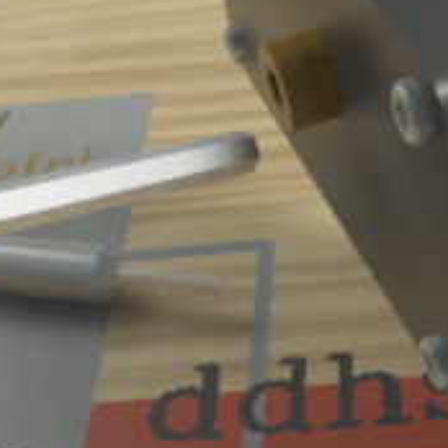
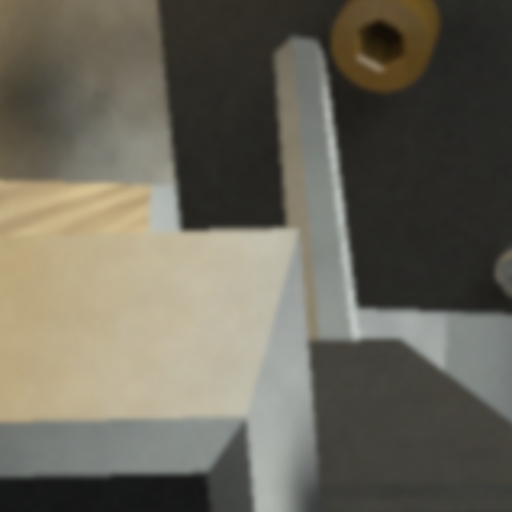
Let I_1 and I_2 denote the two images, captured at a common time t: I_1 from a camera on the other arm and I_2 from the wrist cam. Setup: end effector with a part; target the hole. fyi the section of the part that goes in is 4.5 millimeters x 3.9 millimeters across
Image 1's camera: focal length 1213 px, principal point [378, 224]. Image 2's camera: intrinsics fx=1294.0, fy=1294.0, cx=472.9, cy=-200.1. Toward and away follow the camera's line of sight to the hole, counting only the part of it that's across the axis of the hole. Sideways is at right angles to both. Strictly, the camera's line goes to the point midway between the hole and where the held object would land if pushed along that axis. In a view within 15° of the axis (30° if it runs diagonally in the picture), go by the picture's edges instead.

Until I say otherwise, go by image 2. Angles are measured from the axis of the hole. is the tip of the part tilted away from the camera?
no
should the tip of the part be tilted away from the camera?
yes
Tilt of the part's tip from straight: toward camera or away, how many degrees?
Toward, 4°
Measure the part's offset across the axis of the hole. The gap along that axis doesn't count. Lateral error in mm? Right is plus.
-6.0 mm
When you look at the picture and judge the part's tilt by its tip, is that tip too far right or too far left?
The tip is too far left.
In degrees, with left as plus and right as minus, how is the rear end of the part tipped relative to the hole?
-21°
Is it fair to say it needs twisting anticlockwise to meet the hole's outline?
No
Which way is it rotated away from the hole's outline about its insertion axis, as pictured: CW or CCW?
CCW
